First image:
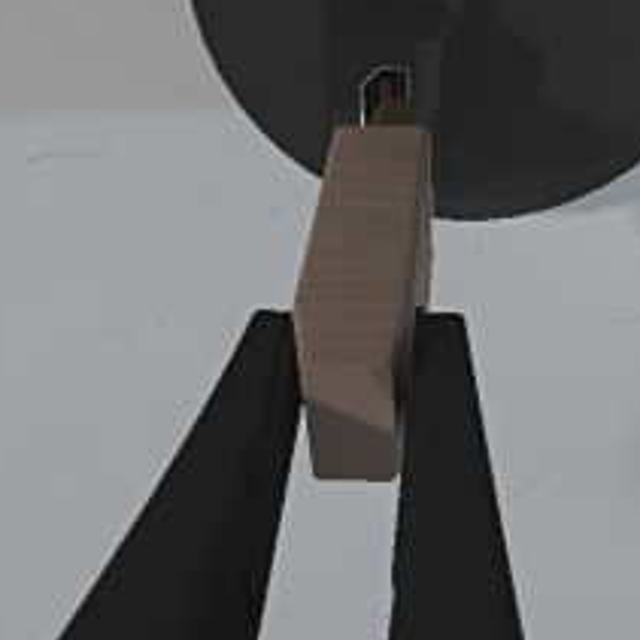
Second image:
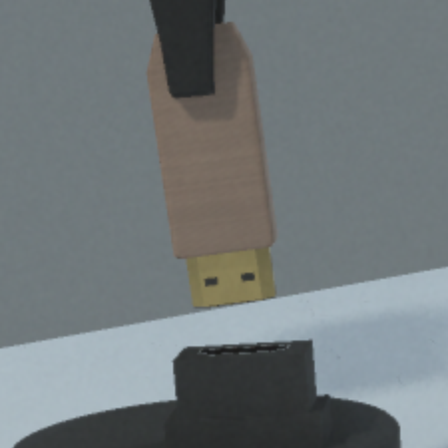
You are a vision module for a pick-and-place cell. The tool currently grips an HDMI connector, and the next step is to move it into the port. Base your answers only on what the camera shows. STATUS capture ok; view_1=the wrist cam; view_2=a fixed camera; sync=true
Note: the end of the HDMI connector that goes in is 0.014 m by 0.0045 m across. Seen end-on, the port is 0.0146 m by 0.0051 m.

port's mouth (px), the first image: (385,126)
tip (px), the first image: (392,156)
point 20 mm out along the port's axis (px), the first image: (370,224)
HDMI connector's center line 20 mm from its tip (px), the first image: (377,252)
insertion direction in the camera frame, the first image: [0.03, -0.70, 0.71]
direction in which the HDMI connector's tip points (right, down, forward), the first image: [0.03, -0.66, 0.75]
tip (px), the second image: (234,302)
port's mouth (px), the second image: (243,350)
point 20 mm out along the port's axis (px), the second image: (233,232)
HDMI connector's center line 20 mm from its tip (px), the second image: (217,184)
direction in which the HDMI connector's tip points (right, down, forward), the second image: [0.15, 0.98, 0.15]
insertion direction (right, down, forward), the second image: [0.09, 0.98, 0.17]
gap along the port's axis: 8.0 mm
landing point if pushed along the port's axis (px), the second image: (238,349)
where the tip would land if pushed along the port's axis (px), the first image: (397,119)
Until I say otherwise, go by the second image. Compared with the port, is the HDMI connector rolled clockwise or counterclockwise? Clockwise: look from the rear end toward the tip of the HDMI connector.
counterclockwise
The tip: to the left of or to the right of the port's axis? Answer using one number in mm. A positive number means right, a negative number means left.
-0.8
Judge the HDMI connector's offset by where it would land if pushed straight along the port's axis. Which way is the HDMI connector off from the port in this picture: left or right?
left
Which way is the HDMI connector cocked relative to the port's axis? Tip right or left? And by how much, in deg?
3° right
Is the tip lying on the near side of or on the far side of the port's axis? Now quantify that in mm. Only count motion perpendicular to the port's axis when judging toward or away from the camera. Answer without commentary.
1.5 mm to the far side
